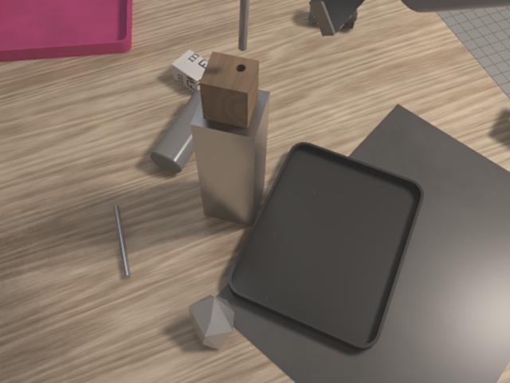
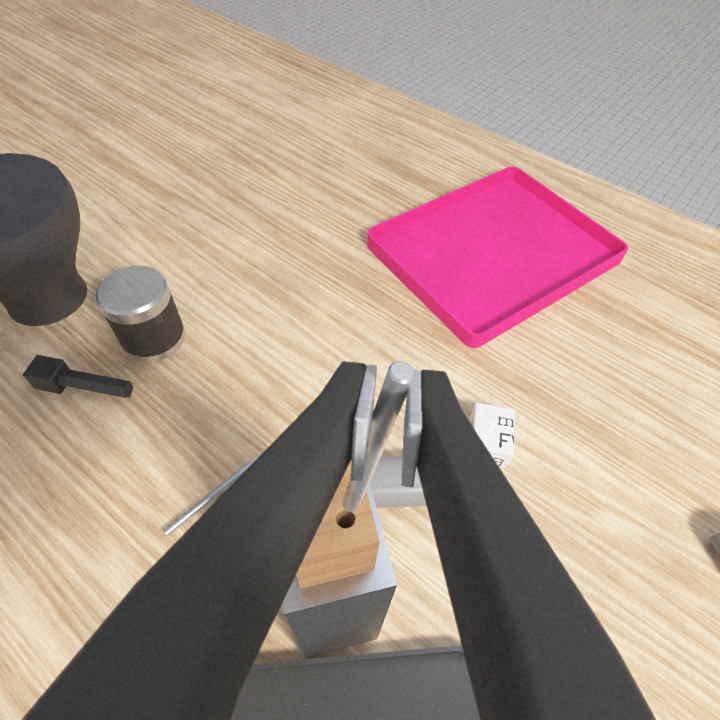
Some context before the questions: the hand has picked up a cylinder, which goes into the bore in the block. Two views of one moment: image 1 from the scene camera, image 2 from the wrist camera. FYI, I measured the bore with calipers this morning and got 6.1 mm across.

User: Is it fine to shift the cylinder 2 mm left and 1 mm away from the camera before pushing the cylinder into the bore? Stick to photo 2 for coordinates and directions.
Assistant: Not yet. Tilt the cylinder's top 7.5° left, pivoting on its bottom. Then make that move, and guide it straight in.
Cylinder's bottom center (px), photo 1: (242, 48)
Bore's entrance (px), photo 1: (240, 67)
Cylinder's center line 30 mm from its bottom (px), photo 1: (244, 3)
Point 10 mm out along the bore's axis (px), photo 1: (240, 55)
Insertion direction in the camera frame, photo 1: [0.00, 0.51, 0.86]
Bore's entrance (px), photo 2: (345, 518)
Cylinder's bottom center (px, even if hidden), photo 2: (350, 503)
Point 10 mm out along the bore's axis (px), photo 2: (345, 507)
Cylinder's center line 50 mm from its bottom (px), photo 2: (384, 417)
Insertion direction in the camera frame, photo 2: [-0.03, 0.58, 0.81]
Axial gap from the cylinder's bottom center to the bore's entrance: 15 mm
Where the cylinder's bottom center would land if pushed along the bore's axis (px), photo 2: (350, 520)
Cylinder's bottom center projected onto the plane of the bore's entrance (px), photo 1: (242, 66)
